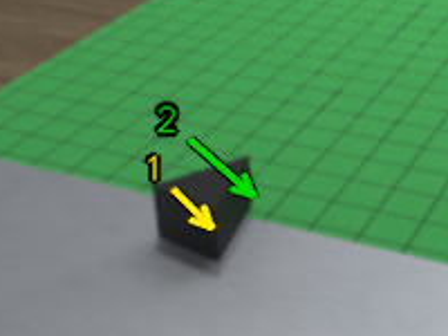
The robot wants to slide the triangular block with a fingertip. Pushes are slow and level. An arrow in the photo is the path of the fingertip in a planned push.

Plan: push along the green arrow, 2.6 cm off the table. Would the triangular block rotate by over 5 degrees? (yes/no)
yes
